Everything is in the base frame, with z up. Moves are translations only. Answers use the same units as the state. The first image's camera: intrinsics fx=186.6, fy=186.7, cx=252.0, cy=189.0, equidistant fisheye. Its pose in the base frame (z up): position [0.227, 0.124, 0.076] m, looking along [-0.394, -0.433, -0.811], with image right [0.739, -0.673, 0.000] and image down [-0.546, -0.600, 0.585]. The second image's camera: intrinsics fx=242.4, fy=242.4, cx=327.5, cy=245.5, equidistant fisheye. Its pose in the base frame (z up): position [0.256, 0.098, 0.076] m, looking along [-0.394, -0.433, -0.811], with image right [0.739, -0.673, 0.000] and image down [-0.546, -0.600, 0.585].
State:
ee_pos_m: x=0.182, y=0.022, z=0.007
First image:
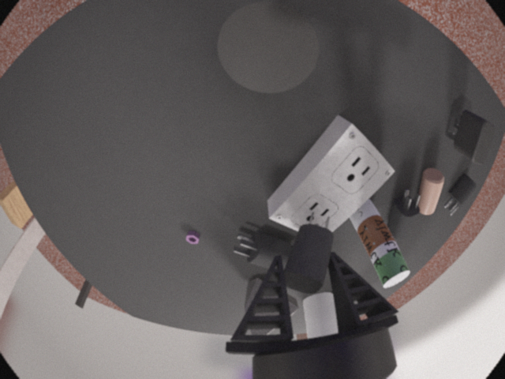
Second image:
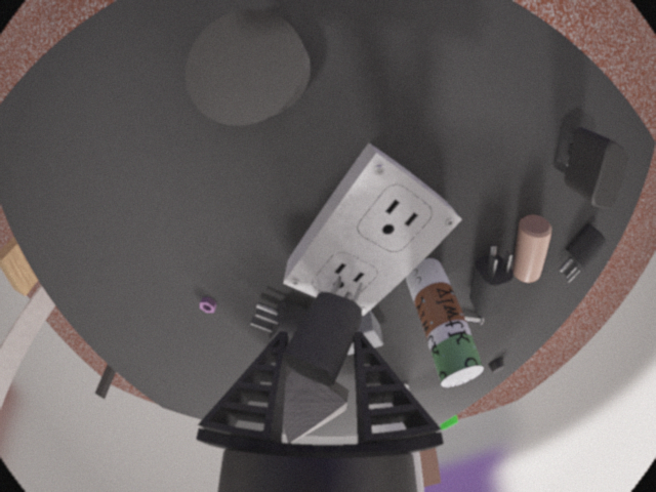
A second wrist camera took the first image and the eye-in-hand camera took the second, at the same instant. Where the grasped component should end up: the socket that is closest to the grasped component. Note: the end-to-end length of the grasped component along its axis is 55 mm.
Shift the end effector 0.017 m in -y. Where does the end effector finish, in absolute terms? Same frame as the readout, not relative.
x=0.182, y=0.005, z=0.007
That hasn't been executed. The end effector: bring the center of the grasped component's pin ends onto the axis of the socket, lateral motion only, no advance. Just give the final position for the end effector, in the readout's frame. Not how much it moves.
x=0.183, y=0.028, z=0.007
